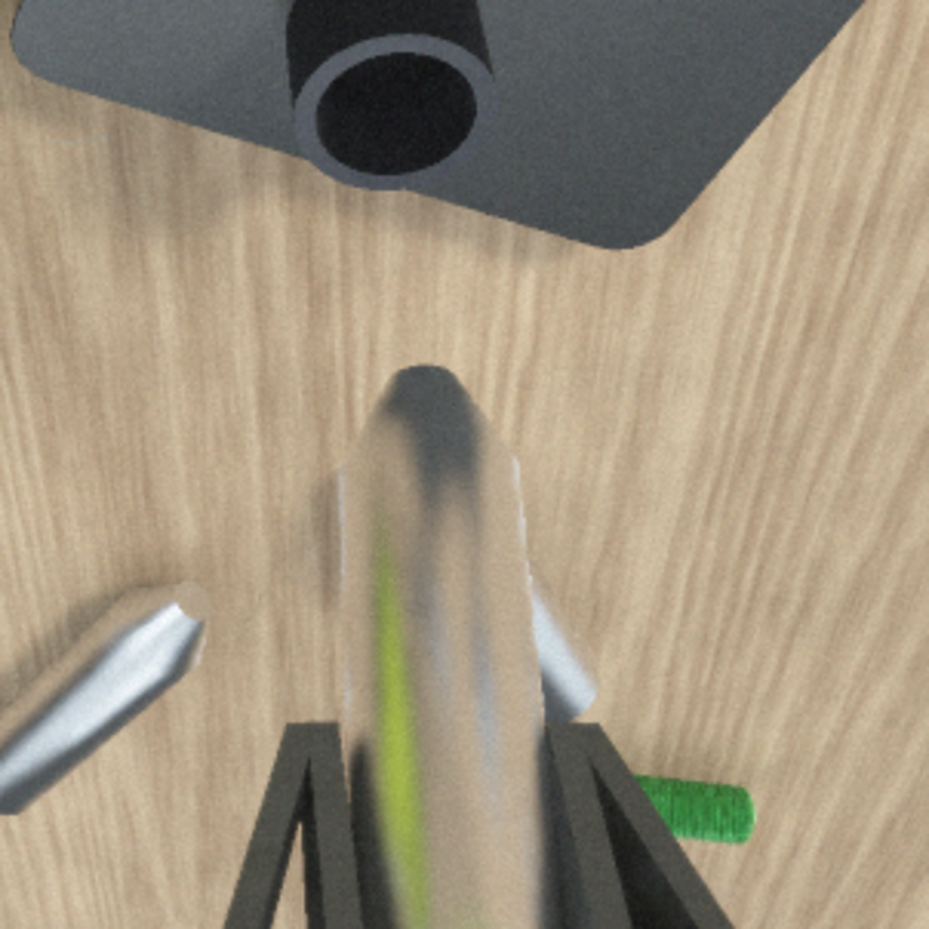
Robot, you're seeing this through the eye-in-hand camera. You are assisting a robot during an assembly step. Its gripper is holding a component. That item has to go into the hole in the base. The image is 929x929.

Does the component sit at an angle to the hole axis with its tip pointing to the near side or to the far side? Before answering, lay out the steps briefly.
If it were straight, the component would be seen about 50° from end-on
It's seen about 55° from end-on
Its back end leans 55 - 50 = 5° to the far side, so its tip points to the near side
So: near side

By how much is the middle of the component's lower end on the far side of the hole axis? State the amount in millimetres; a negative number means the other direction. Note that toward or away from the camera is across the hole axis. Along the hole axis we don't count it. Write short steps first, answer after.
Tip at (422, 386), hole at (395, 116)
Gap along the axis ≈ 23.5 mm
Pushed straight in, it lands at (388, 158)
Its miss has a component of 40.4 px to the far side
Scale that way ≈ 9.65 px/mm
Offset = 40.4 / 9.65 = 4.2 mm
So: +4.2

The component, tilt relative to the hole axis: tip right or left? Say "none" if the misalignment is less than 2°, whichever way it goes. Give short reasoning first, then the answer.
Tip at (422, 386)
30 mm back along its center line: (450, 807)
If it were straight, that would be at (481, 785)
The difference has a component of 34.1 px left
At about 17.52 px/mm, that's 34.1 / 17.52 = 1.9 mm
Its back end leans asin(1.9 / 30) = 4° that way, so its tip points right
So: right
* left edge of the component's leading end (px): (385, 389)
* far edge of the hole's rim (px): (404, 174)
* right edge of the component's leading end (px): (459, 383)
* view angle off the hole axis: 41°
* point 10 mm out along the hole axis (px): (409, 205)
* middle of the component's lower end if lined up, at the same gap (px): (430, 344)
